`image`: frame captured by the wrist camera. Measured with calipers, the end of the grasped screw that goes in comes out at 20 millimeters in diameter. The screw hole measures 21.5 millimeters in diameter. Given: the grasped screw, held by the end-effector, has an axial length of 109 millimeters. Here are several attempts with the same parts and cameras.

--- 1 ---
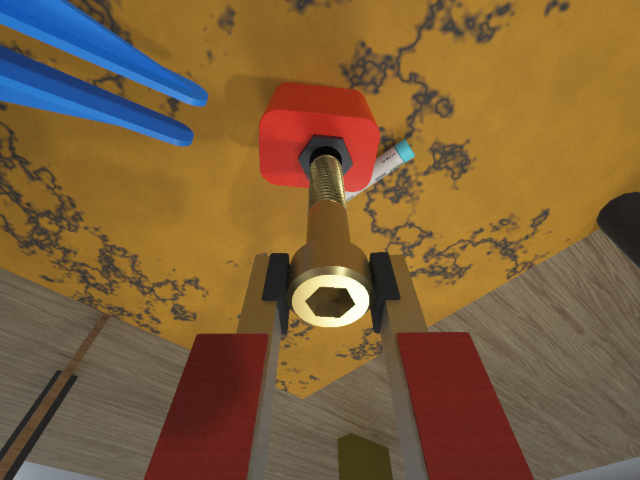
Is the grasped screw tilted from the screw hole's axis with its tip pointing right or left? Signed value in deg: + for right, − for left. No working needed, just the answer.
0
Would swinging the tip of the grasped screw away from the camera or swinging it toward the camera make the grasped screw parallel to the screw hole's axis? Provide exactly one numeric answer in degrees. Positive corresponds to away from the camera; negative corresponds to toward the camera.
0
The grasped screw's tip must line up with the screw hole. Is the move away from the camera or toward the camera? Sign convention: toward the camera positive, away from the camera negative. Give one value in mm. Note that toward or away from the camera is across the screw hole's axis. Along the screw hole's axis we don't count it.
0.0

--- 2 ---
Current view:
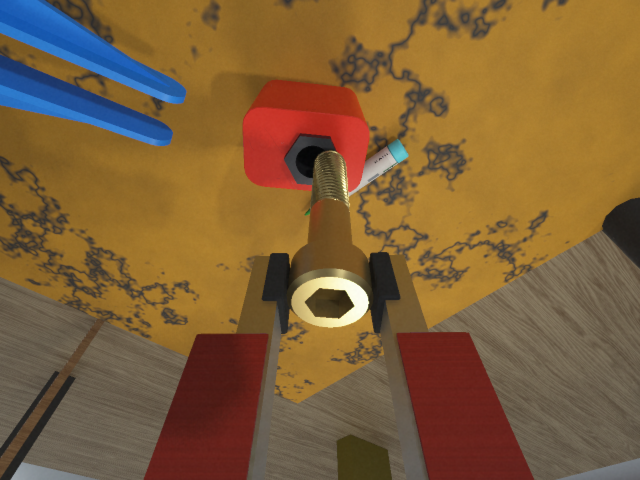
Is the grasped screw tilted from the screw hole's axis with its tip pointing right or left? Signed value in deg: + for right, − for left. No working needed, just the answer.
+1
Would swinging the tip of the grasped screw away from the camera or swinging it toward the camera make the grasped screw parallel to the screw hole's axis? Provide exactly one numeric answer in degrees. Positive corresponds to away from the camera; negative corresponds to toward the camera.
+2
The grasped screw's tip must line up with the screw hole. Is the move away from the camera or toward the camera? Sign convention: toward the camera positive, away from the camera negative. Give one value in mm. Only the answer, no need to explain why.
+0.7

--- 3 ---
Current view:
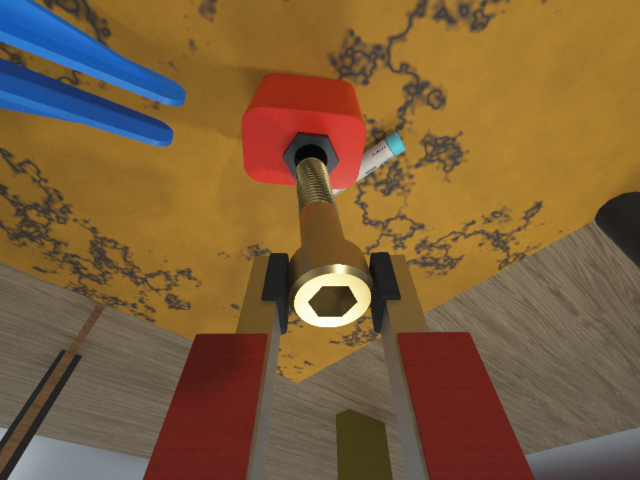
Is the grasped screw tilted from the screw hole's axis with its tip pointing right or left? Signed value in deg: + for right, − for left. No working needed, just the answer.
-5
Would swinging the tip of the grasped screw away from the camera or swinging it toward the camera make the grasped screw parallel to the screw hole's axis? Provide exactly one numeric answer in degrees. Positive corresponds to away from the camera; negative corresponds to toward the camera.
-5
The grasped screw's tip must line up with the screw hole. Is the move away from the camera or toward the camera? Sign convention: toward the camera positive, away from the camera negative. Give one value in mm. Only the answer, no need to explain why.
+3.9

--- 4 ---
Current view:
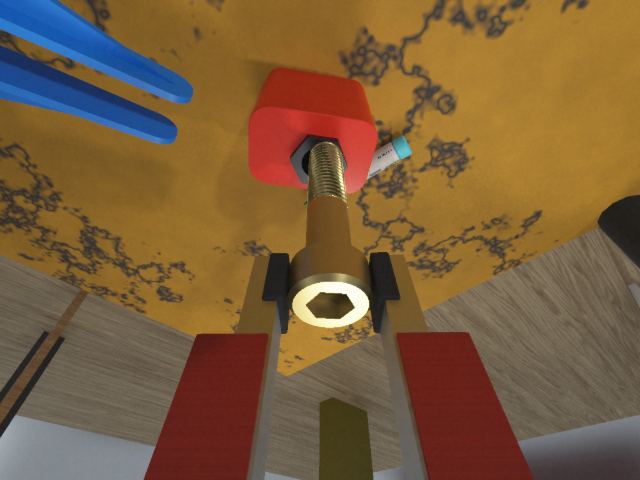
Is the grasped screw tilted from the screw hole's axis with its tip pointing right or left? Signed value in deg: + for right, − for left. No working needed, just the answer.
0
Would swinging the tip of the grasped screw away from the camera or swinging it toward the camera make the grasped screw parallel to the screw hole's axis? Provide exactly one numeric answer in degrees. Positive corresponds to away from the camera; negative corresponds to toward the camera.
0
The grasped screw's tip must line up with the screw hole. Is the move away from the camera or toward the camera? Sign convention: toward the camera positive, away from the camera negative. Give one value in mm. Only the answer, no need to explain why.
-5.3
